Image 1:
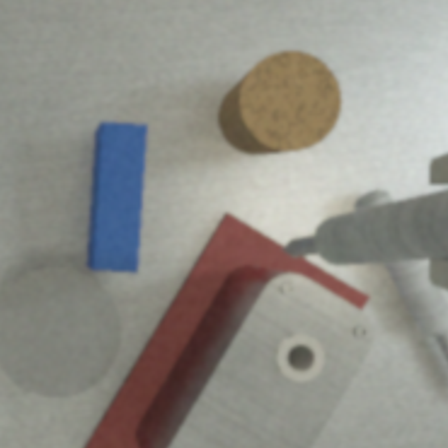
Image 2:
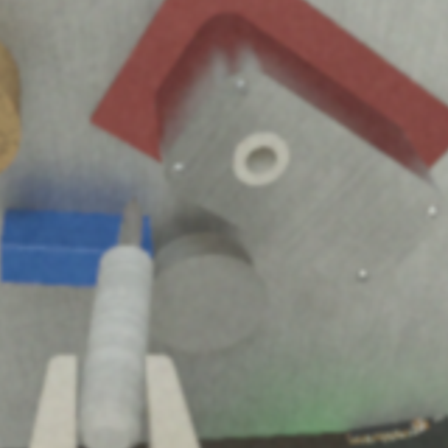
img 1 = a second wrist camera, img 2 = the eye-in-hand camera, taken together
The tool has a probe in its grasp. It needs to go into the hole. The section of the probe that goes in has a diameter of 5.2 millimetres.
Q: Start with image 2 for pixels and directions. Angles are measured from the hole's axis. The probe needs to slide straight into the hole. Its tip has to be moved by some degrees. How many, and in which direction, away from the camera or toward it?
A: 3 degrees, toward the camera.
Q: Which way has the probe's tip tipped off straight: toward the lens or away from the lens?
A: Away from the lens, by 3°.
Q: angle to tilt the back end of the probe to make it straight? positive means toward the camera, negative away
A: -3°
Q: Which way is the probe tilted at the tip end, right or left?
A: Right
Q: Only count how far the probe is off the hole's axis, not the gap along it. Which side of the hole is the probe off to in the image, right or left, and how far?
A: Left, 32.7 mm
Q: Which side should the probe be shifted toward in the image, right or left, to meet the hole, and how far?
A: Right, 32.7 mm
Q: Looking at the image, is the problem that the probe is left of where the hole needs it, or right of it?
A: It's left of it.
